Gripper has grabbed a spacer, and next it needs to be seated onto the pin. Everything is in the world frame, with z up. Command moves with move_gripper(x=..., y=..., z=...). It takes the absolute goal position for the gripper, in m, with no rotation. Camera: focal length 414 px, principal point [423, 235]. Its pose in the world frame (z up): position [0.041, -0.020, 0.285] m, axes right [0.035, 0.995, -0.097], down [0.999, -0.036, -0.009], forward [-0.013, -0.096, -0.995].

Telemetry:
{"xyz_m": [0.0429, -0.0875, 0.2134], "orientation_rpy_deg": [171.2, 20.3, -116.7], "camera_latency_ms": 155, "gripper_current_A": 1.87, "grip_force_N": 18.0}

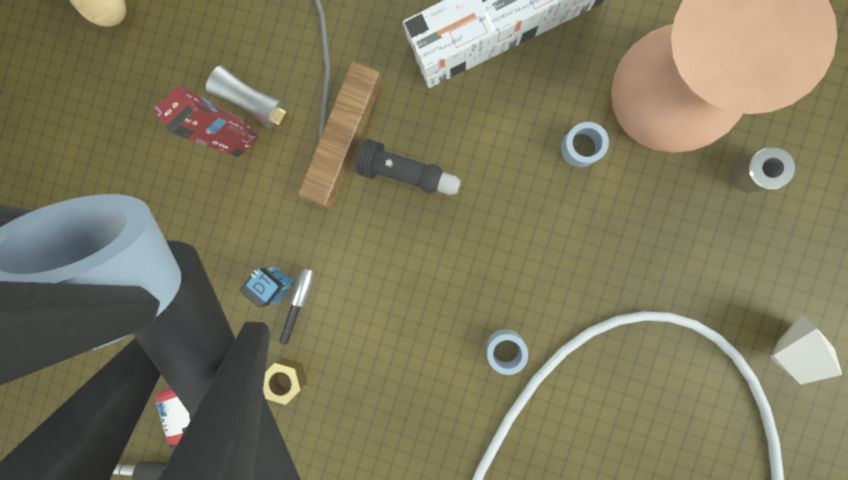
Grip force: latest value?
18.0 N
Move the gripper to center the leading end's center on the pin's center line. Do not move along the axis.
move_gripper(x=0.0372, y=-0.0842, z=0.2062)
